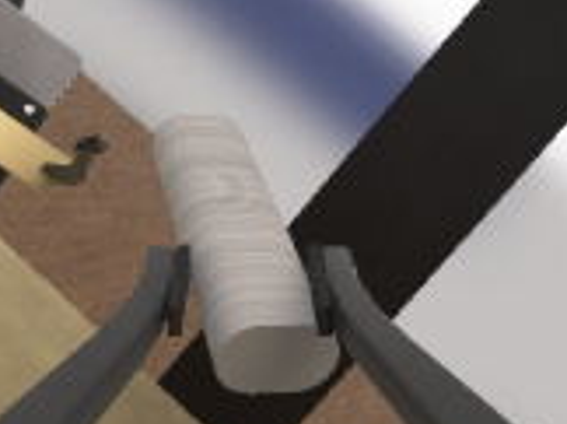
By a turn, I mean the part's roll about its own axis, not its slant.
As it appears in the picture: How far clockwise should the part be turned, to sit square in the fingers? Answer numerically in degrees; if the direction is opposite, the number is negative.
-9
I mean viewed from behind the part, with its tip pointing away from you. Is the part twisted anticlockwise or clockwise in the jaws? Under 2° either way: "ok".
clockwise
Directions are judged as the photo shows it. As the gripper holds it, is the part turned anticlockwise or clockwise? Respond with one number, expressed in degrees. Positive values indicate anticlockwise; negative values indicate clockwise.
-9
